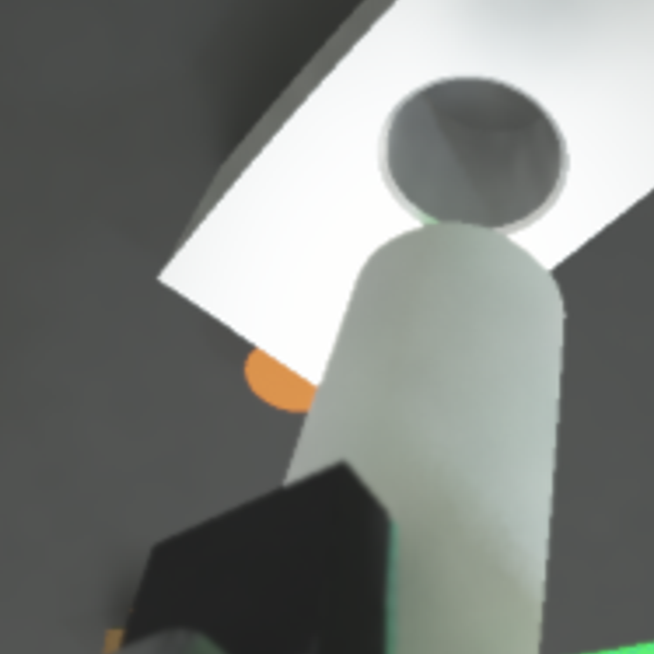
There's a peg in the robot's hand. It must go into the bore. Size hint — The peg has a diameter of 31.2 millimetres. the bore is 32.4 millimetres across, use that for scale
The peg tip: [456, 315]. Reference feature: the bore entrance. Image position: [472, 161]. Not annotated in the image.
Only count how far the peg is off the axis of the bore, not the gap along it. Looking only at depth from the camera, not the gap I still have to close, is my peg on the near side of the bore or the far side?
It's on the near side.

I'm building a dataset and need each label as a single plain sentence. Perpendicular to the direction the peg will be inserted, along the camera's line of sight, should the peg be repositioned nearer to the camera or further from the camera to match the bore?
It should be repositioned further from the camera.

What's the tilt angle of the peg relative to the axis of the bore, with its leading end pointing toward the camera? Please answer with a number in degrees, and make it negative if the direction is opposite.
-3.1

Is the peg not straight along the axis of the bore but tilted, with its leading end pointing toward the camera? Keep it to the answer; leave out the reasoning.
no

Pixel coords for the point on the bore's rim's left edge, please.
[385, 144]

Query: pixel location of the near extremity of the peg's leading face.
[475, 225]

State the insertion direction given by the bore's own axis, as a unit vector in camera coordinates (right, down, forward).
[0.14, -0.76, 0.64]

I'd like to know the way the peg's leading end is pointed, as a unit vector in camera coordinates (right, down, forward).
[0.14, -0.72, 0.68]

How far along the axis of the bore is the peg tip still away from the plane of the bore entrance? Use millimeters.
48.2 mm

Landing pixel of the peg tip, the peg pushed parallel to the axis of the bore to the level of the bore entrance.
[487, 152]

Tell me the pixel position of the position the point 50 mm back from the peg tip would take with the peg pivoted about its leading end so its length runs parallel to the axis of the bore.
[402, 595]
